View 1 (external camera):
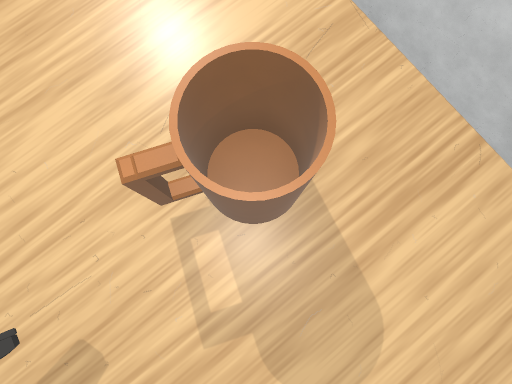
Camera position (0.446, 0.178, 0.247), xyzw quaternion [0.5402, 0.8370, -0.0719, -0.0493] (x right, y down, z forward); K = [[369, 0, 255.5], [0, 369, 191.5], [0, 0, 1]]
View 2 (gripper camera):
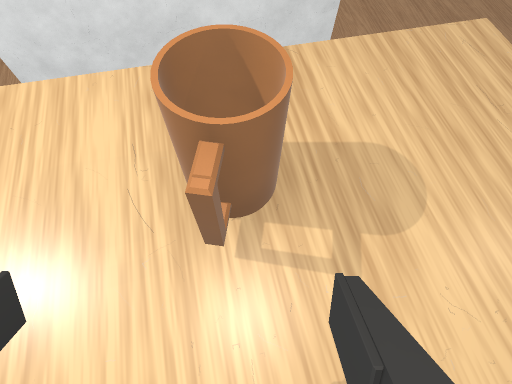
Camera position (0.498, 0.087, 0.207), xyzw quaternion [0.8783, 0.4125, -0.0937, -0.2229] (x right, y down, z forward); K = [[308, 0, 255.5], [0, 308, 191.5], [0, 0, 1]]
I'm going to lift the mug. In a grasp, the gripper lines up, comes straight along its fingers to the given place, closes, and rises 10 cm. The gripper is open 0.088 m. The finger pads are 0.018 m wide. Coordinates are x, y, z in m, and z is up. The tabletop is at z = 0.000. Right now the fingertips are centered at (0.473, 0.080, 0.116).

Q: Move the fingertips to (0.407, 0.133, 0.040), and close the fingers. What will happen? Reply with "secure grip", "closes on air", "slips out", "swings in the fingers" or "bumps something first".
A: secure grip
